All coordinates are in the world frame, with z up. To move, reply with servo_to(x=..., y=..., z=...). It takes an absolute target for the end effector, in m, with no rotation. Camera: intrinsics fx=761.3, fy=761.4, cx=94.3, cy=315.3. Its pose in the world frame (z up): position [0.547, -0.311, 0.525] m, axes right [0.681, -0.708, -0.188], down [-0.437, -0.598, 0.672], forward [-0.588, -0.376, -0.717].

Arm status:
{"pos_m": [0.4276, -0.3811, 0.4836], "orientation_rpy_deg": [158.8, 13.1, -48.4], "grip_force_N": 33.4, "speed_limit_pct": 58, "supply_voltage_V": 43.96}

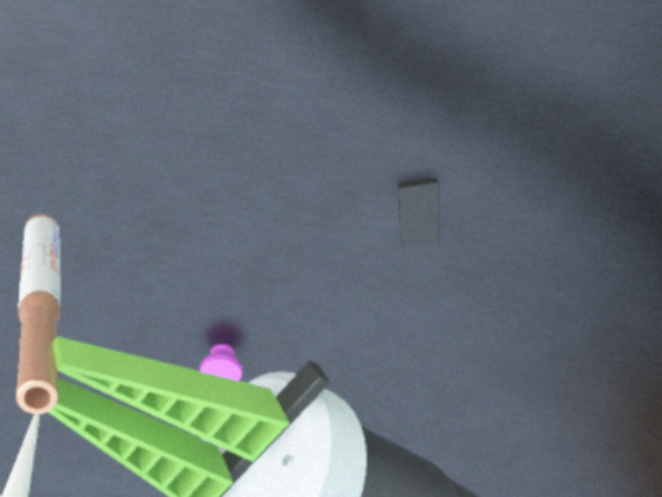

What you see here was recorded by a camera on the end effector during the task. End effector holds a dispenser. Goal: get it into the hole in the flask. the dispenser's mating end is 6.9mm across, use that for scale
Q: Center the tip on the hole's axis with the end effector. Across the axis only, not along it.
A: servo_to(x=0.4187, y=-0.3892, z=0.4867)
